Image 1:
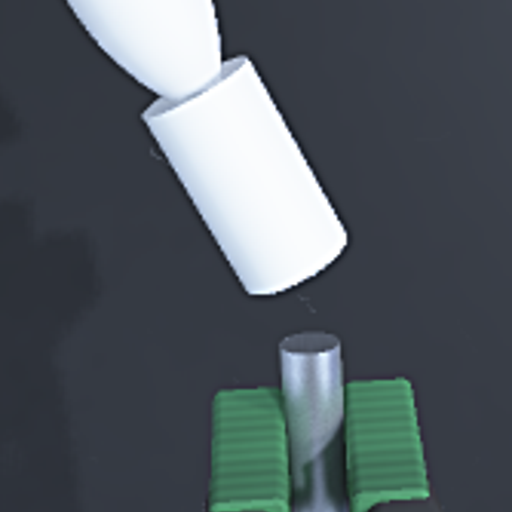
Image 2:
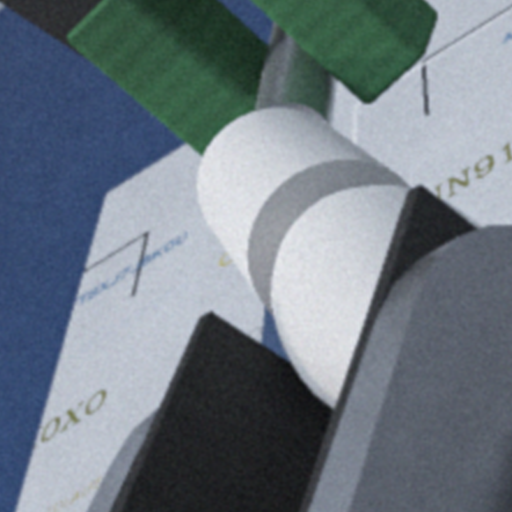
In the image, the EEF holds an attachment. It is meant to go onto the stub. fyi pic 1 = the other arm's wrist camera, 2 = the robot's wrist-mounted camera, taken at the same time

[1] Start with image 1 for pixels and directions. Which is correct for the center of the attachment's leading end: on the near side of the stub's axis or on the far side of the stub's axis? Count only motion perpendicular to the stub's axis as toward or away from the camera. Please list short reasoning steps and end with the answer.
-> Image 1: leading end at x=297, y=264, stub at x=309, y=343
Image 2: leading end at x=277, y=182, stub at x=290, y=137
Let g be the gap along the axis, d the offset away from image 1's camera, and s the offset to the right in image 1
s ≈ -0.8 mm
In image 1 it looks 9.5 mm out along the axis: 0.93 g + 0.36 d = 9.5
In image 2 it looks -0.5 mm across the axis (right is positive): 0.84 d - 0.55 s = -0.5
Solving: g = 10.6 mm, d = -1.1 mm
Final answer: near side

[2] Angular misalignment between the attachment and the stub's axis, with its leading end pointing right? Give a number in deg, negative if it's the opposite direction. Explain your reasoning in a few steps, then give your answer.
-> Leading end at x=297, y=264
30 mm back along its center line: x=168, y=41
If it were straight, that would be at x=280, y=9
The difference has a component of 113.6 px left
At about 8.98 px/mm, that's 113.6 / 8.98 = 12.7 mm
Its back end leans asin(12.7 / 30) = 25° that way, so its leading end points right
Final answer: 25
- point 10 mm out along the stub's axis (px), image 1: x=304, y=266
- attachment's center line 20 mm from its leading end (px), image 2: x=329, y=236
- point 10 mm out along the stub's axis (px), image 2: x=282, y=191
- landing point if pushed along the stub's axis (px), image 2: x=287, y=124
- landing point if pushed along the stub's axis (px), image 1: x=303, y=347

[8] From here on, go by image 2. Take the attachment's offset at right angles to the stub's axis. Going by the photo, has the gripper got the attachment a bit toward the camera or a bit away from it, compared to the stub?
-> A bit toward the camera, 1.3 mm.

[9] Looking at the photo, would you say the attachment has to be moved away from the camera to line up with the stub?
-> Yes
